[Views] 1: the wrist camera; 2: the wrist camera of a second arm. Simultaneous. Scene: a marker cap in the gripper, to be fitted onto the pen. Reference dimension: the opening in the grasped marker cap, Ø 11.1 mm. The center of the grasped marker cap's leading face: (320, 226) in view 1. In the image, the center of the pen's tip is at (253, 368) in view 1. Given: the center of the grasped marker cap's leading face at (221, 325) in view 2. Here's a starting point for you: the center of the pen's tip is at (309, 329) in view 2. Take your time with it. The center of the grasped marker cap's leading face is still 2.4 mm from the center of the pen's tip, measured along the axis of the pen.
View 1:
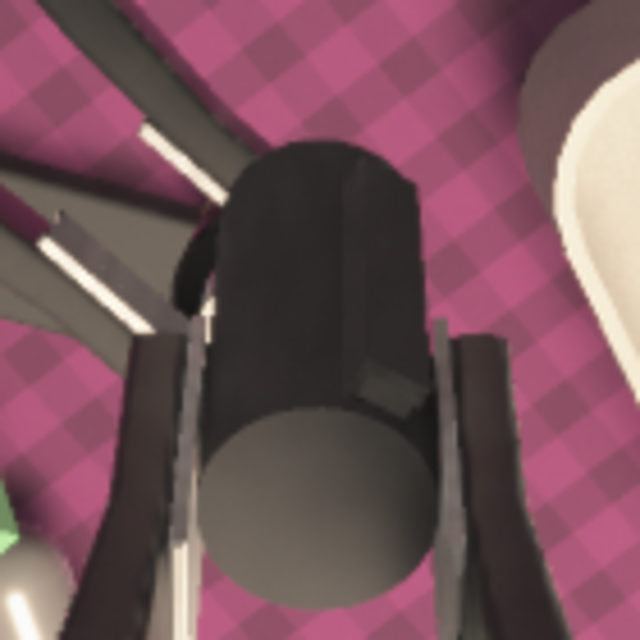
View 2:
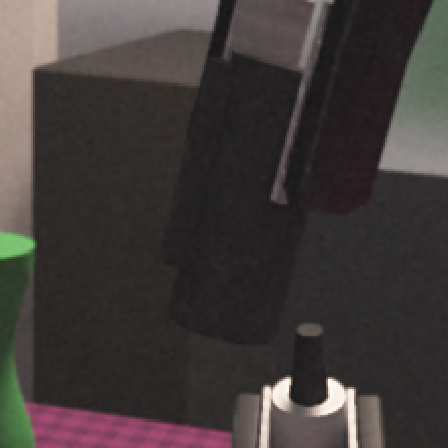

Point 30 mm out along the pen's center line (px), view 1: (221, 483)
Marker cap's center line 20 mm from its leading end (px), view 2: (264, 162)
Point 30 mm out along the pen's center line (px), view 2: (312, 93)
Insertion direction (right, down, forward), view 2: [-0.01, 0.90, 0.45]
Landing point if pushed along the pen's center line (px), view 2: (221, 342)
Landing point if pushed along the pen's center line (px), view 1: (321, 220)
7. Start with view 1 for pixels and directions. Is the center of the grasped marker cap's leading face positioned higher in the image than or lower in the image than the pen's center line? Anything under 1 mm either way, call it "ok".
Higher
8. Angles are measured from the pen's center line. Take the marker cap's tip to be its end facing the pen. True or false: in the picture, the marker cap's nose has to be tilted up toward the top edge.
False
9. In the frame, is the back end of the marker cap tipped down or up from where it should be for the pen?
down
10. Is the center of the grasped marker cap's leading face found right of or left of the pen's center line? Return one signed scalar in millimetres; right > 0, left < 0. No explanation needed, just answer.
4.5
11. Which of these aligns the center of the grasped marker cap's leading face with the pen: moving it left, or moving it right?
Left
